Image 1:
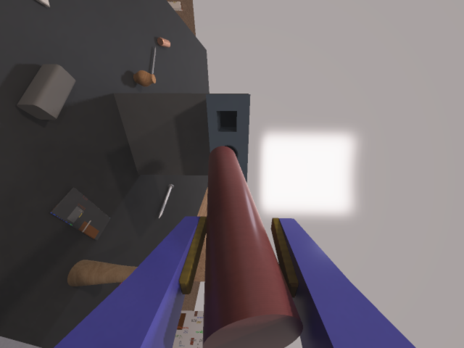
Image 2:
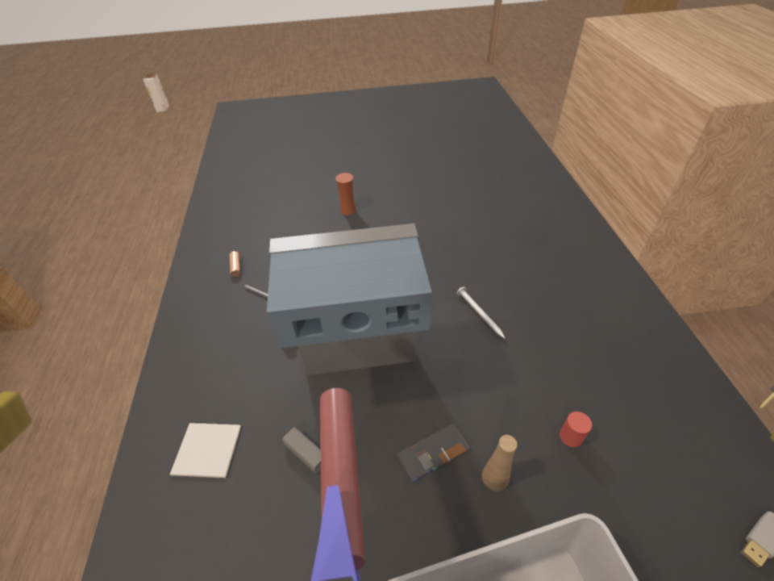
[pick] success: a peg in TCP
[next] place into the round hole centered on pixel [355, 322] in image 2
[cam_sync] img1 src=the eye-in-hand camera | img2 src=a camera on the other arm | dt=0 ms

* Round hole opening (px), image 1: [227, 154]
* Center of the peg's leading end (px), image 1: [222, 159]
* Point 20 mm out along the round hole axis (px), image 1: [226, 162]
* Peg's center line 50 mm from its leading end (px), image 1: [230, 205]
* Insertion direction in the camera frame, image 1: [0.03, -0.46, 0.89]
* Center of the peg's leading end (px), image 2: [335, 398]
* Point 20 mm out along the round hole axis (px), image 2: [358, 346]
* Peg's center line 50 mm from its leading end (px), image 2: [339, 477]
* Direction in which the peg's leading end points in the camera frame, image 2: [-0.13, -0.59, 0.79]
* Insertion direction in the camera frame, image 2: [-0.13, -0.72, 0.68]
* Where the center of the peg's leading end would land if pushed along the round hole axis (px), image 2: [331, 324]
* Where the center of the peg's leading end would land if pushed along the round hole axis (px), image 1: [228, 138]
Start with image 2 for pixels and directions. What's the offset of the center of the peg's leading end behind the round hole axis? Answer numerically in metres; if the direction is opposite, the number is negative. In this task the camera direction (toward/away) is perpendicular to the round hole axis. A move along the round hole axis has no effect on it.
0.000
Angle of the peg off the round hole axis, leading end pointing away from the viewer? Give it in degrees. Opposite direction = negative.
9
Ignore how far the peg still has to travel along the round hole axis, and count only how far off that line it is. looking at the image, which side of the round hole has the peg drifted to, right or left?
left
